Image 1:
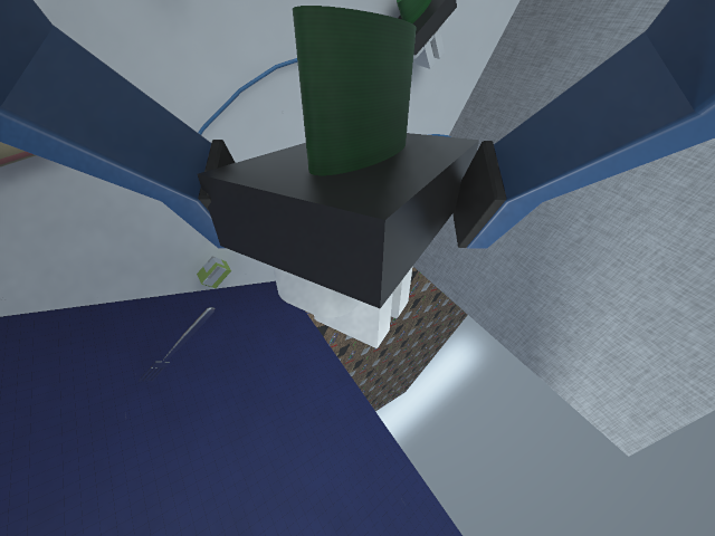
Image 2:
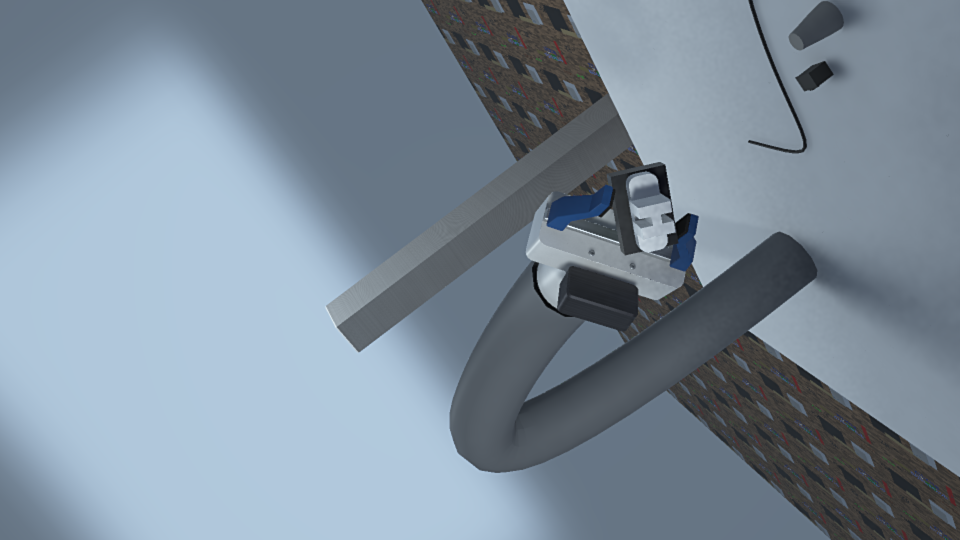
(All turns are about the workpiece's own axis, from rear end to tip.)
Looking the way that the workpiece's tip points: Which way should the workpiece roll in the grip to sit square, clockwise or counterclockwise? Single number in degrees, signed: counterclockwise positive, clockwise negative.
+31
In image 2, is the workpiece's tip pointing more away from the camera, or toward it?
toward
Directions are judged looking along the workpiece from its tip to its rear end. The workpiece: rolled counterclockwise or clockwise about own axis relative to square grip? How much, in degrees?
31 degrees counterclockwise
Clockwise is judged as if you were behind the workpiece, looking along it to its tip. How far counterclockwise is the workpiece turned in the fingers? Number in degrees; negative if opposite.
-31
